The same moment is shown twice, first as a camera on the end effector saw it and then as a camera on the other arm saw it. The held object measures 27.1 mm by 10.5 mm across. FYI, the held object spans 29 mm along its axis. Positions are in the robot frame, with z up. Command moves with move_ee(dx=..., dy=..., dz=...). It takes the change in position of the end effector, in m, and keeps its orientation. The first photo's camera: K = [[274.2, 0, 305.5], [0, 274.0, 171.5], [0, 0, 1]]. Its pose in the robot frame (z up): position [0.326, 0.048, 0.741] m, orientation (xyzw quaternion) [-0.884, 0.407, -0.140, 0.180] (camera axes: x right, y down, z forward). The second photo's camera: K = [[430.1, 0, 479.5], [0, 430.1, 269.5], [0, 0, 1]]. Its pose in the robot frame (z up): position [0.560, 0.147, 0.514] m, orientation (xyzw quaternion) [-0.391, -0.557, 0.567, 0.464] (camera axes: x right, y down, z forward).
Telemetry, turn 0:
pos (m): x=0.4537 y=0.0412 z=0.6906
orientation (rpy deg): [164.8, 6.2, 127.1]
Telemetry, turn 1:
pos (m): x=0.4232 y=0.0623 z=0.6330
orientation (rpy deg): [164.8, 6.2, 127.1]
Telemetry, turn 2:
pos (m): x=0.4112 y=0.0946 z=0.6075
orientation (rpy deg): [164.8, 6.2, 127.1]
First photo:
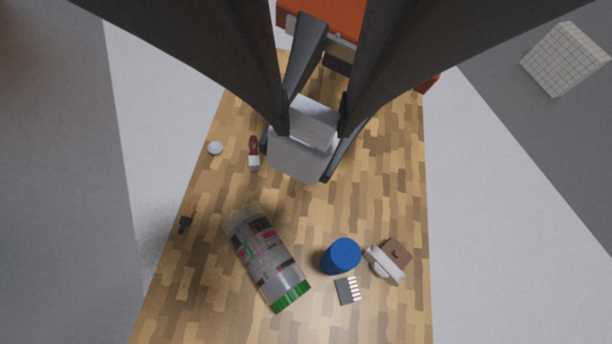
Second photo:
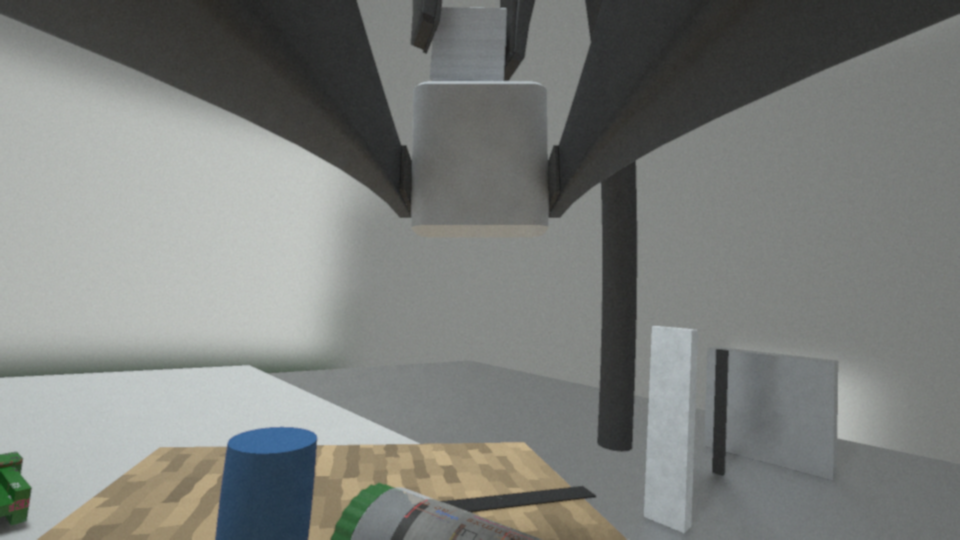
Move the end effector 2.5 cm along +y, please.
move_ee(dx=0.0000, dy=0.0250, dz=0.0000)
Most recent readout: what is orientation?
[164.8, 6.2, 127.1]
